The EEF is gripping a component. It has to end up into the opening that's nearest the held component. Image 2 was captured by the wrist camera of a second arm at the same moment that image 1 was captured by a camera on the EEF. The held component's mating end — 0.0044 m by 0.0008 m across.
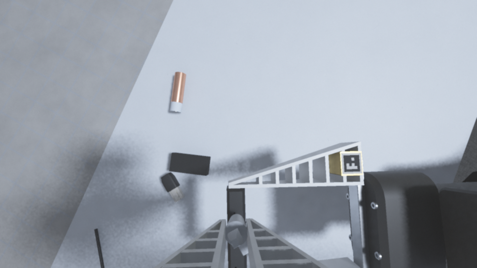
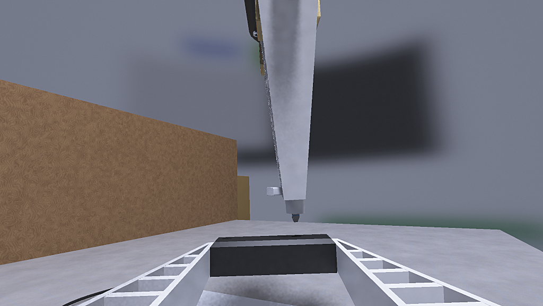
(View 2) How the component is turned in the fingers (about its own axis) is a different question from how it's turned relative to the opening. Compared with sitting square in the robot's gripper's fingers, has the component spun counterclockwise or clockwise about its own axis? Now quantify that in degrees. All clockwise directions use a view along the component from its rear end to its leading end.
Unclear from this view: somewhere between 17° counterclockwise and 54° counterclockwise. I'd look again from closer, or from another side.
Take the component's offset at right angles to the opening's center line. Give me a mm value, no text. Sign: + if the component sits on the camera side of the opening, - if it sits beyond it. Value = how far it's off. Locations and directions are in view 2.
1.7
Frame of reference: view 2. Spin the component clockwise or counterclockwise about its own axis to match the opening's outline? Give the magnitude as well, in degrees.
Unclear from this view: somewhere between 32° clockwise and 6° counterclockwise. I'd look again from closer, or from another side.
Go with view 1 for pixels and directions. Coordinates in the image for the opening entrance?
(234, 215)
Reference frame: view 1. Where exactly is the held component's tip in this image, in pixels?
(237, 219)
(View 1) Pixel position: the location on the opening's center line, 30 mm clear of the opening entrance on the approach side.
(234, 231)
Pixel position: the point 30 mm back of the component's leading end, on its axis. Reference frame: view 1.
(235, 236)
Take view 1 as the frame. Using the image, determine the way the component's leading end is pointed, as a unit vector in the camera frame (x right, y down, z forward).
[0.02, 0.09, 1.00]
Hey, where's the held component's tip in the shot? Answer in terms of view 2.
(295, 222)
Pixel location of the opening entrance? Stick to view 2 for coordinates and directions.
(296, 236)
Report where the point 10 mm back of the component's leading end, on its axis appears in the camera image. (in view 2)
(295, 202)
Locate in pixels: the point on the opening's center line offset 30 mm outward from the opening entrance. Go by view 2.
(294, 179)
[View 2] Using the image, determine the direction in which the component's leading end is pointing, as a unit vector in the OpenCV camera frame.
[0.01, 0.99, -0.12]
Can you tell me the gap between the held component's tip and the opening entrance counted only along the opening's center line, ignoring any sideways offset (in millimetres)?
7.7 mm
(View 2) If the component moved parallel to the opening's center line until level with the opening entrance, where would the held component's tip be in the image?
(296, 237)
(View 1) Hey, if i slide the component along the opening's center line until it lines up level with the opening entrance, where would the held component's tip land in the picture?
(236, 216)
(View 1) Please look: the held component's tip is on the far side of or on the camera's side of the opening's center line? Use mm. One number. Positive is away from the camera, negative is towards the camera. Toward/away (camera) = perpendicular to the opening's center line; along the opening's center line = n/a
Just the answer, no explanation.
0.2
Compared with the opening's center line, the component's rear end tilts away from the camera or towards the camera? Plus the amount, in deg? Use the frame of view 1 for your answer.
Towards, 1°
